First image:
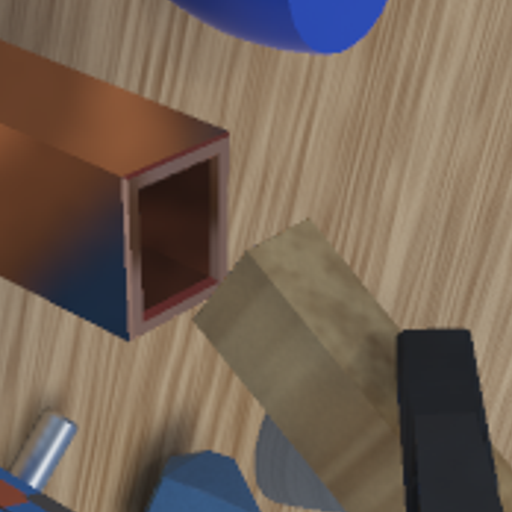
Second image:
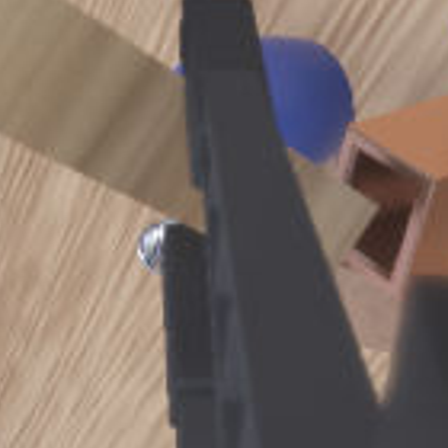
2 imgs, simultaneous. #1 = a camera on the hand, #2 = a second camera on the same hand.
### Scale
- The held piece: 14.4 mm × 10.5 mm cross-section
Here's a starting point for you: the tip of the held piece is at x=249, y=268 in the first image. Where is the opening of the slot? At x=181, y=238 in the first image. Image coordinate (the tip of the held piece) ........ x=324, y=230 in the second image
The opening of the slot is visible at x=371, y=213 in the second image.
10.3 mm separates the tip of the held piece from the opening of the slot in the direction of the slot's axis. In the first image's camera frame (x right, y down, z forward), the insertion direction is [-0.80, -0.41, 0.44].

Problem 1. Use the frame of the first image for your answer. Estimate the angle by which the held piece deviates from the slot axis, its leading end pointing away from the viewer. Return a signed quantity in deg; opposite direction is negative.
-21.8

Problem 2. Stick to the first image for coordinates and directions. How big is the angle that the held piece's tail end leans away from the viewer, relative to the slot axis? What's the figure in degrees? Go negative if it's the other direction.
21.8
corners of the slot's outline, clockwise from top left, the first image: x=143, y=193, x=215, y=161, x=215, y=278, x=147, y=314
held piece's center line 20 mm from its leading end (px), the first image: x=361, y=407
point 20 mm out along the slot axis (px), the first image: x=316, y=299
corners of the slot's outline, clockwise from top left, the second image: x=354, y=149, x=414, y=187, x=388, y=276, x=331, y=236
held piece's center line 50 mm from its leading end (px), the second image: x=128, y=117
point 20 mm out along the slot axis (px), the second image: x=277, y=248
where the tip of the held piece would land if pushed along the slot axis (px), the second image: x=371, y=212
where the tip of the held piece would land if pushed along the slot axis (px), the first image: x=181, y=237

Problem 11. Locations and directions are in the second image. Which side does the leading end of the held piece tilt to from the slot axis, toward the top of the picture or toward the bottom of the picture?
down

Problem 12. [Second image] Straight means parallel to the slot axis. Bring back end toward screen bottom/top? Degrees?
Toward screen bottom, 22.7°
